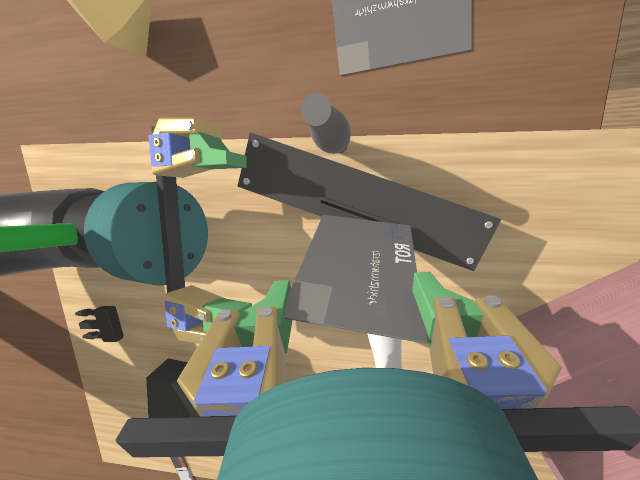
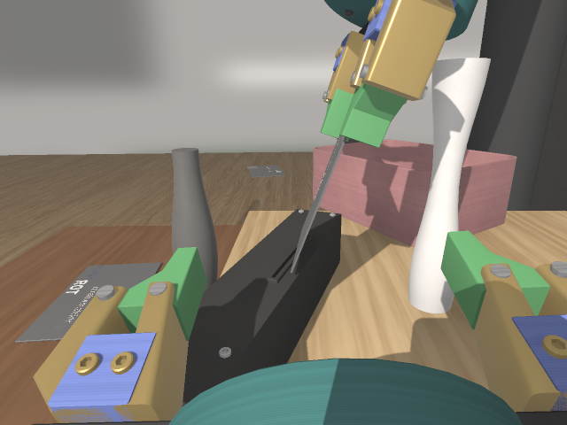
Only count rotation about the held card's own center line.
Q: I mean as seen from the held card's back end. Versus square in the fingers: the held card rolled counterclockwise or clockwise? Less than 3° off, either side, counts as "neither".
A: clockwise
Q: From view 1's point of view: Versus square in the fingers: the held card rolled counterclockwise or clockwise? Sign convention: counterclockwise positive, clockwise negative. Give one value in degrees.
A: -8
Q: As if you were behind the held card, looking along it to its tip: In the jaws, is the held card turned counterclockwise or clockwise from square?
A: clockwise
